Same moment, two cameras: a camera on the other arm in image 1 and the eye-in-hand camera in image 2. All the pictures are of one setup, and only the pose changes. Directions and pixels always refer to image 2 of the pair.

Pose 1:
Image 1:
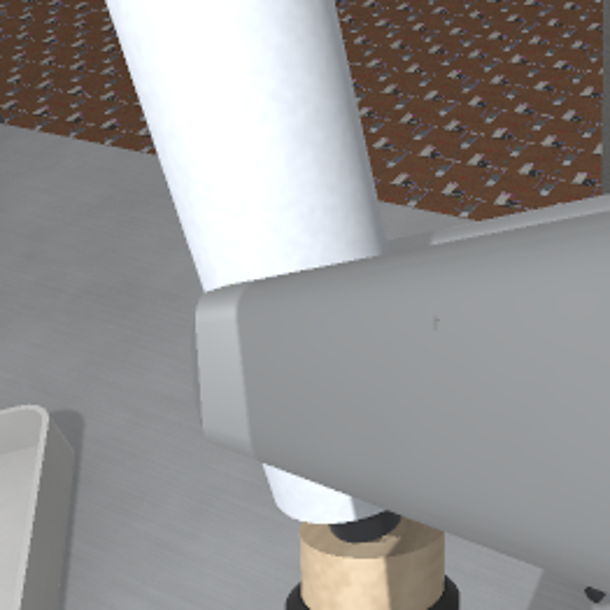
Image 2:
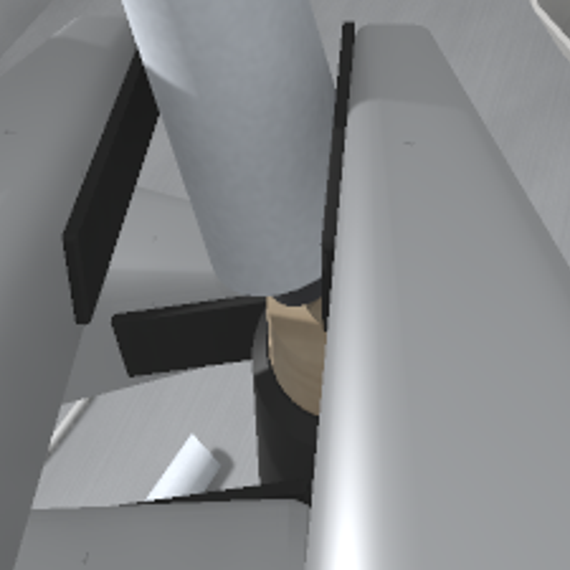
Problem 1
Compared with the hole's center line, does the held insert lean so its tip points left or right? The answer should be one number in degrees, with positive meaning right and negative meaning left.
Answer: 14
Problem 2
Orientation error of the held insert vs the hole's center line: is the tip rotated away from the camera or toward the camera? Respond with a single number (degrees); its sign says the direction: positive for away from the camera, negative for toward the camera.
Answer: -10
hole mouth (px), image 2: (343, 288)
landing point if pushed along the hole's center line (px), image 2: (305, 290)

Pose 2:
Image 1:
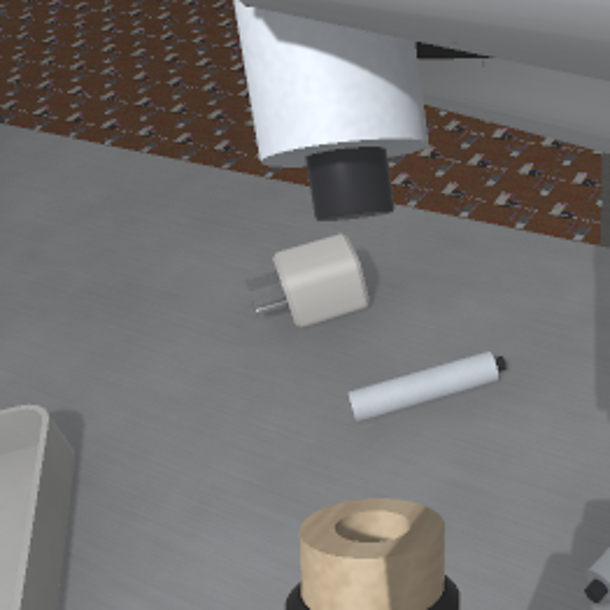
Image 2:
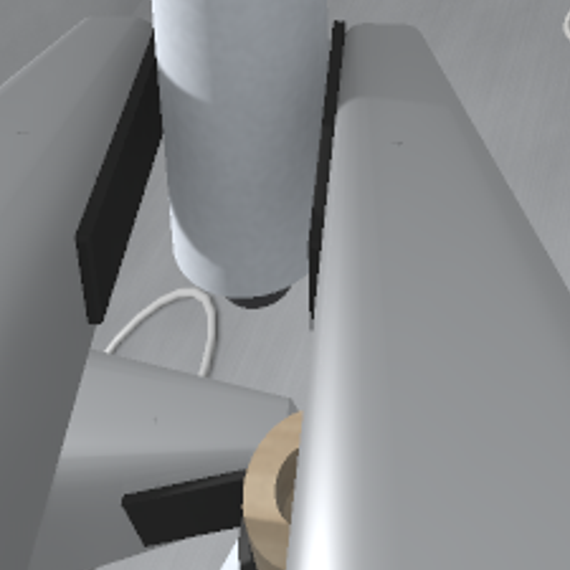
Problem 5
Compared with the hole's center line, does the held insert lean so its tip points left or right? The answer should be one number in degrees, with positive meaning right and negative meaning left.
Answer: -7
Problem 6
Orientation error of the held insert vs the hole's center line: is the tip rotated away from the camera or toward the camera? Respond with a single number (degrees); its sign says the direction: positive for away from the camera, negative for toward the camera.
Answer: -7
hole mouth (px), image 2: (310, 484)
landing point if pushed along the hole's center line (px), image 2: (300, 474)

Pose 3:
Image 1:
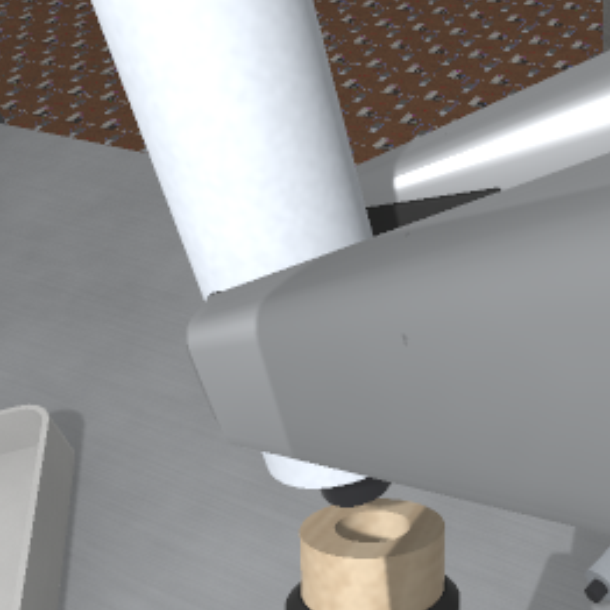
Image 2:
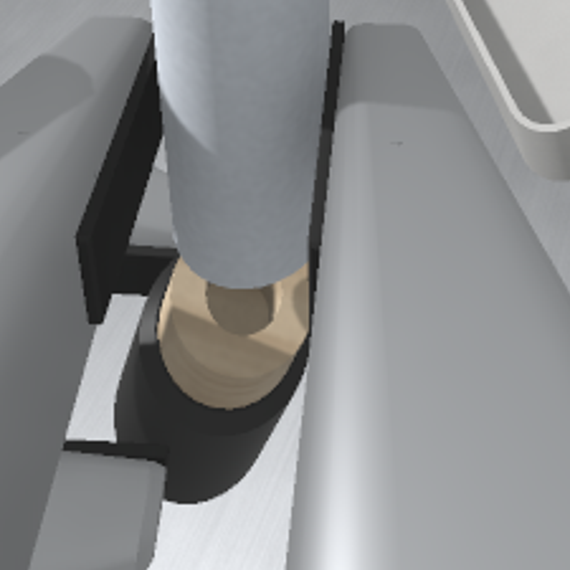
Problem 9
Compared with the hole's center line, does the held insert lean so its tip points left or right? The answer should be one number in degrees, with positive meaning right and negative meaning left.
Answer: 19
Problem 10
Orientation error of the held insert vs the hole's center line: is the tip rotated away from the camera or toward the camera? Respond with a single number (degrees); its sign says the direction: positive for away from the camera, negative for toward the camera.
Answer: -5
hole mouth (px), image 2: (244, 291)
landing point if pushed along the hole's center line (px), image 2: (245, 275)

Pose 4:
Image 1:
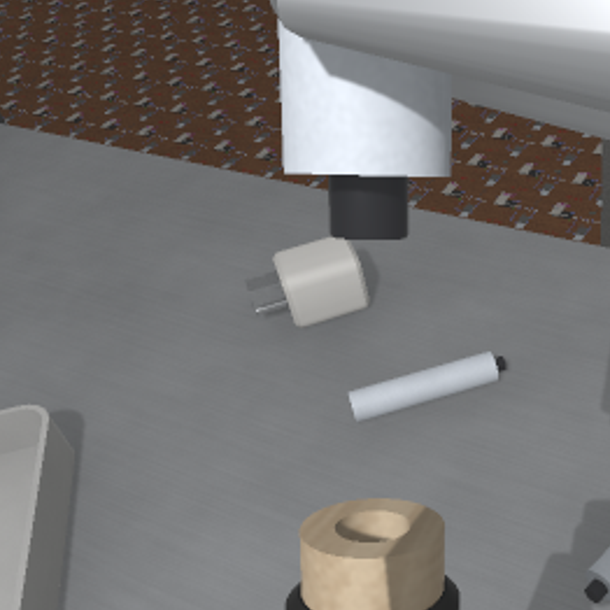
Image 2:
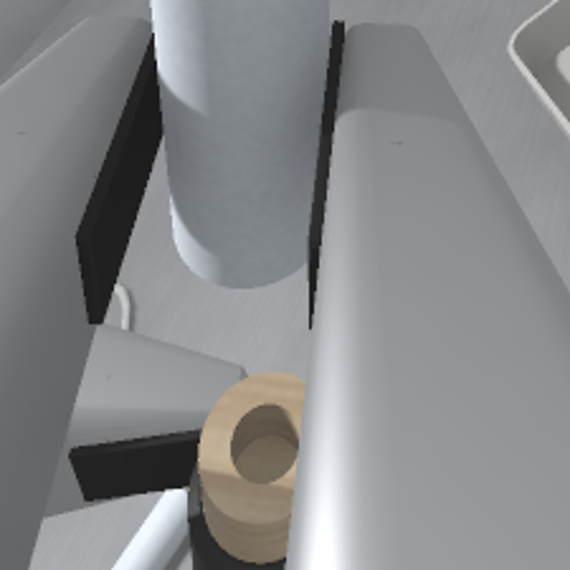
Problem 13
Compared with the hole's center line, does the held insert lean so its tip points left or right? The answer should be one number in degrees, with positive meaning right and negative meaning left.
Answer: 0
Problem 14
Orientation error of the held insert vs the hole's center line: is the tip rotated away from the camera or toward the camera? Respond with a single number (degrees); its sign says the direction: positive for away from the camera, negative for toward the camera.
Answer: 0
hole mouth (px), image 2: (265, 442)
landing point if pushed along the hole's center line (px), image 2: (265, 442)

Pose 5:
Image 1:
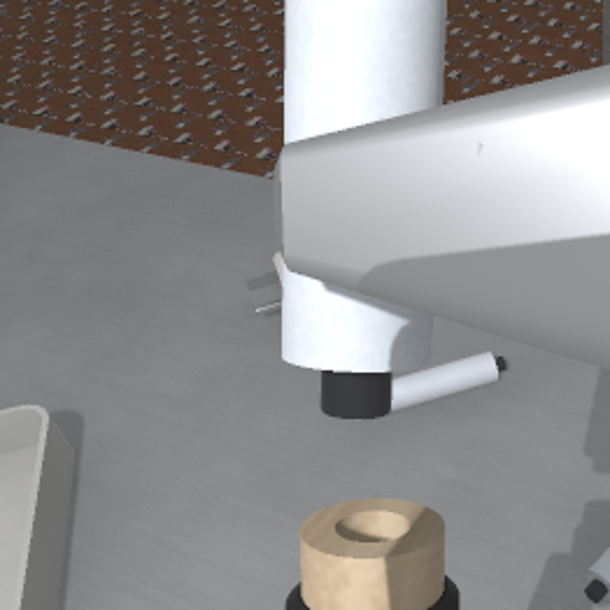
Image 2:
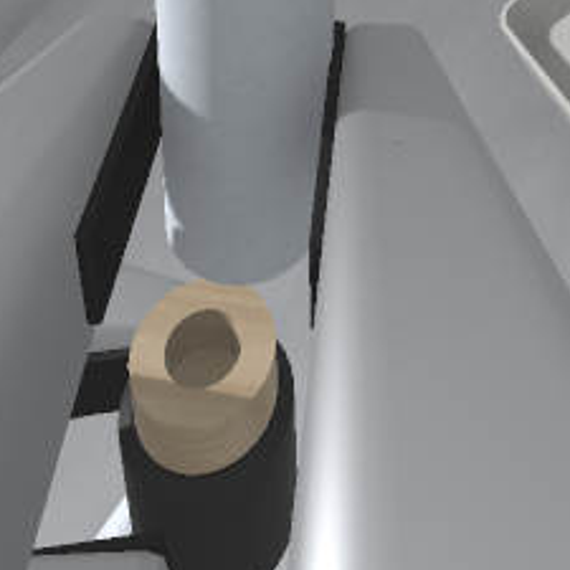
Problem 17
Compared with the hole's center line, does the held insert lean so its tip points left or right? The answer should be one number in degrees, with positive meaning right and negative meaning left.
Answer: -2
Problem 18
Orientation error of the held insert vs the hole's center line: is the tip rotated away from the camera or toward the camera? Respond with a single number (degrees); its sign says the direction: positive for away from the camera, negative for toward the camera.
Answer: 2
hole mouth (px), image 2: (203, 347)
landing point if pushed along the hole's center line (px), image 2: (250, 322)
